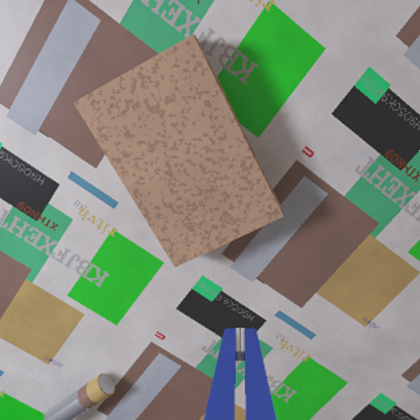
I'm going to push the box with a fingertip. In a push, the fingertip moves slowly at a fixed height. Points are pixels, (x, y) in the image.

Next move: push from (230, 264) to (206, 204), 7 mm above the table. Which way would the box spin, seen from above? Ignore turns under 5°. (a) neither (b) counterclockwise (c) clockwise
a

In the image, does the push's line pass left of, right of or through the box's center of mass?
Through it

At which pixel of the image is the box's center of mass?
(186, 158)
